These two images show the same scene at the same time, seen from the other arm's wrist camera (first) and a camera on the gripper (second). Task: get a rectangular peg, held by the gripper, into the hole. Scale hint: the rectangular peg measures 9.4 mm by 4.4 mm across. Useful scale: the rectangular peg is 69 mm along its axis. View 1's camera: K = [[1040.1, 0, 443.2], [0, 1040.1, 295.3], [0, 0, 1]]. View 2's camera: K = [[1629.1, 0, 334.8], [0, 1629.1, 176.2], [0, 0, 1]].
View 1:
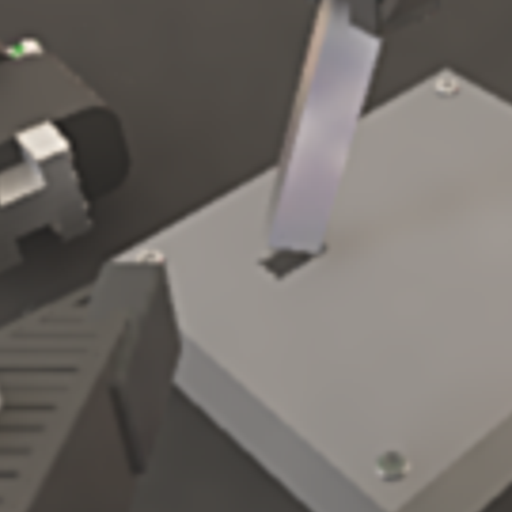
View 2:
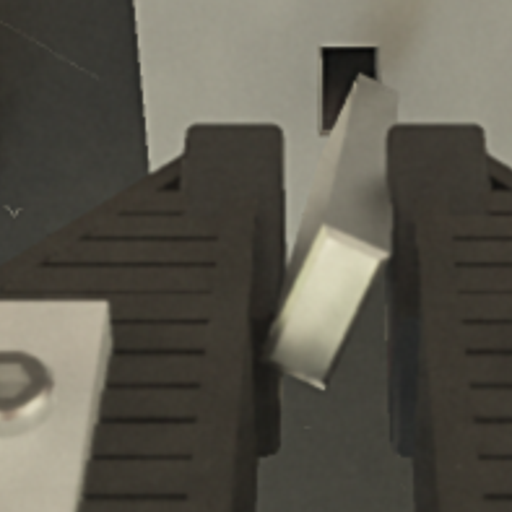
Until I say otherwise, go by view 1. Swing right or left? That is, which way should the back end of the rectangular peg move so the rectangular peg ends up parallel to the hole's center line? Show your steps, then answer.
Leading end at x=288, y=246
30 mm back along its center line: x=335, y=80
If it were straight, that would be at x=269, y=102
The difference has a component of 69.7 px right
At about 6.42 px/mm, that's 69.7 / 6.42 = 10.9 mm
Its back end leans asin(10.9 / 30) = 21° that way, so its leading end points left
So: left

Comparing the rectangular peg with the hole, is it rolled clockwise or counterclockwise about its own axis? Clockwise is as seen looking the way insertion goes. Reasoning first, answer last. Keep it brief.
Across its leading end, its midline runs from x=265, y=243 to x=311, y=249
Matched to the hole, that would run from x=270, y=248 to x=306, y=244
So it's rolled about 24° clockwise
So: clockwise

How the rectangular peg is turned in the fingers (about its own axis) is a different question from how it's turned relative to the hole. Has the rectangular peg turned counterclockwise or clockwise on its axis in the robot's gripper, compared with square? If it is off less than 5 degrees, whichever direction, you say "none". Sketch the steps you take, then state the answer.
Across its leading end, its midline runs from x=265, y=243 to x=311, y=249
Square in the fingers, that would run from x=270, y=248 to x=306, y=244
So it's rolled about 24° clockwise
So: clockwise

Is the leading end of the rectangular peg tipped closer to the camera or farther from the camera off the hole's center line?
closer

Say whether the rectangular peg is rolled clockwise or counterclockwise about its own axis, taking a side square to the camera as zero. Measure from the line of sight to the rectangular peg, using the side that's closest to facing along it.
counterclockwise

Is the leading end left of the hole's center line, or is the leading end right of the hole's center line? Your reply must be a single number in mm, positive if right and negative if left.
-0.6

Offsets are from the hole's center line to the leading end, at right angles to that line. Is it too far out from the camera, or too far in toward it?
Too far in toward the camera, 1.6 mm.
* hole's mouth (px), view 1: x=293, y=254
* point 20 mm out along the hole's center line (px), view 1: x=281, y=165
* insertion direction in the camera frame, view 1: [-0.01, 0.70, 0.72]
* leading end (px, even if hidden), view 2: x=359, y=123
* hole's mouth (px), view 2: x=349, y=91
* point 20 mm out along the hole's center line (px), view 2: x=351, y=219
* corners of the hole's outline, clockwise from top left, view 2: x=321, y=48, x=378, y=48, x=376, y=133, x=322, y=133
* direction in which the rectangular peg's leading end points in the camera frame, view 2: [0.05, -0.20, 0.98]
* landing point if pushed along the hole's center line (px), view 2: x=359, y=102
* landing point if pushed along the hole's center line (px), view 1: x=290, y=261

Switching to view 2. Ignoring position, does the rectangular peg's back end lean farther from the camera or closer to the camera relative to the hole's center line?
closer
